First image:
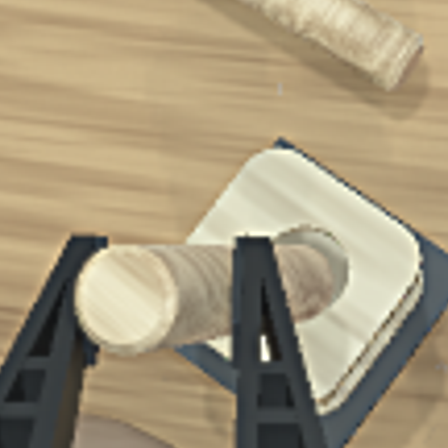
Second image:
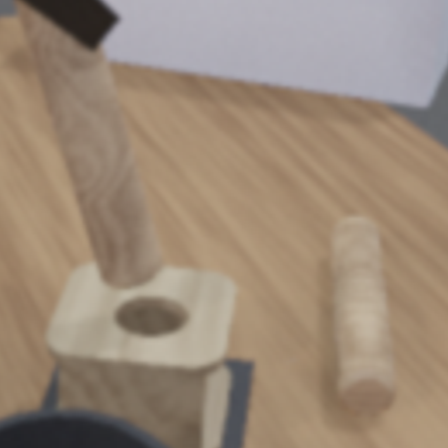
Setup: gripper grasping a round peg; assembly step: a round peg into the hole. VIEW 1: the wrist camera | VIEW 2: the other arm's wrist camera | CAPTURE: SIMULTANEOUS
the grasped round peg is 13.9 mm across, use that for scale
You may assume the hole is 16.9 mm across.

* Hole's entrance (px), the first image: (304, 270)
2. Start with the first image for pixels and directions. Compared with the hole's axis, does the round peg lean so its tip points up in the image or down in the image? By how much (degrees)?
11.1° up
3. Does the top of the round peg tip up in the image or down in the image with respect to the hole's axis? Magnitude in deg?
11.1° down
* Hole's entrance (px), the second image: (151, 316)
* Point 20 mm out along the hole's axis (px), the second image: (151, 236)
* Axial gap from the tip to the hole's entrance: 12 mm
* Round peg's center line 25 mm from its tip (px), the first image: (255, 287)
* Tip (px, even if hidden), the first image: (298, 283)
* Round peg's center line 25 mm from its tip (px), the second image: (102, 169)
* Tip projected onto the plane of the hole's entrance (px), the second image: (133, 321)
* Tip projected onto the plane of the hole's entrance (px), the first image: (304, 293)
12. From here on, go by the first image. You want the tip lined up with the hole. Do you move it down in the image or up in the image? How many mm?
4 mm up
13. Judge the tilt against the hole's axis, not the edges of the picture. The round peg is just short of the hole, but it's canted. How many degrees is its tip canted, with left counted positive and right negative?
-10.7°
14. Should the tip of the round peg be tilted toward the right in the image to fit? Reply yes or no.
no
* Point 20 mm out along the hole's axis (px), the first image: (293, 250)
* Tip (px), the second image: (133, 276)
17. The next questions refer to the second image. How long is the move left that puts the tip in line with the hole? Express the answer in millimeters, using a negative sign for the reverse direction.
-4
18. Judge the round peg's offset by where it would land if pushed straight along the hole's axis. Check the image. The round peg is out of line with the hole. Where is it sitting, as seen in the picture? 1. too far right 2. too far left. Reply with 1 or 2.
2
